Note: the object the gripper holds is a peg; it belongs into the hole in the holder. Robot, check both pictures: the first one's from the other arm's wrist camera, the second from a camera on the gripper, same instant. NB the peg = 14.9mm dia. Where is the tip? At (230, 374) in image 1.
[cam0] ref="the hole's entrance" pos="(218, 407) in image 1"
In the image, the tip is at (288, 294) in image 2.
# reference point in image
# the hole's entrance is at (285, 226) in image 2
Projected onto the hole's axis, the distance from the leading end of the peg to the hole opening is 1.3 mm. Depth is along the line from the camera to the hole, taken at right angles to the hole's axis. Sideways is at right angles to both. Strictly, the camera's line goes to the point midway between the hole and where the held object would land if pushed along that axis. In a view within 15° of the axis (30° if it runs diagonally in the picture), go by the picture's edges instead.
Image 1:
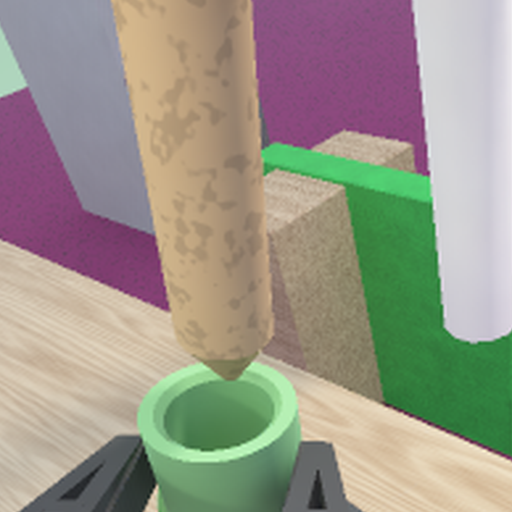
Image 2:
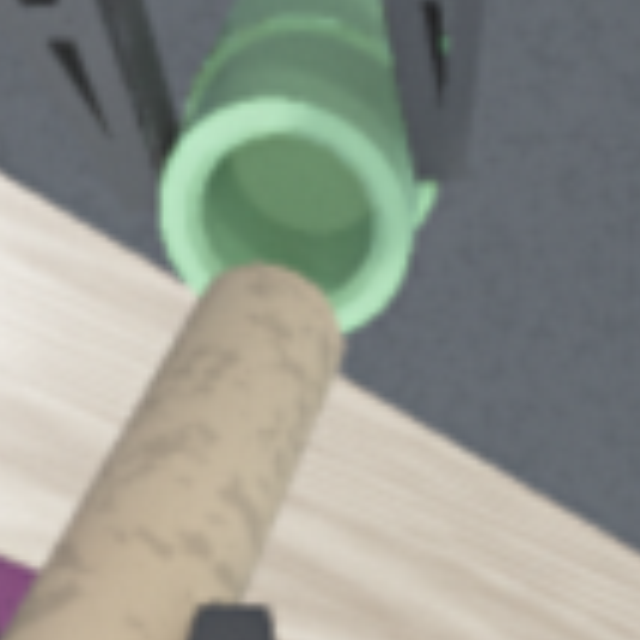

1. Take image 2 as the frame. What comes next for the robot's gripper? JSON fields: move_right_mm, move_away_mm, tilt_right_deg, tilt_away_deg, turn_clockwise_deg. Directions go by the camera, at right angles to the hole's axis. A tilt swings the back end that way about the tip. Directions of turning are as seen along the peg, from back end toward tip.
{"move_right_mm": -2.4, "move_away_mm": -6.2, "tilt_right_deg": 4, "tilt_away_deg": -1, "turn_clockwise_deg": 0}
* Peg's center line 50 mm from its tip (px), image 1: (186, 31)
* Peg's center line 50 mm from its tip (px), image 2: (147, 580)
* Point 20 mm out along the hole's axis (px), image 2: (252, 321)
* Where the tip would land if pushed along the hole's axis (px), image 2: (290, 288)
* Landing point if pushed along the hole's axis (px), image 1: (231, 381)
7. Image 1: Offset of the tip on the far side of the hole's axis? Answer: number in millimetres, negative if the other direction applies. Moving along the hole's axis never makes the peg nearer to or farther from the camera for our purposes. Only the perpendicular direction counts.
5.9
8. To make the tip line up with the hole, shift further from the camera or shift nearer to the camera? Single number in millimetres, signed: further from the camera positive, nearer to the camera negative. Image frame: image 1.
-5.9
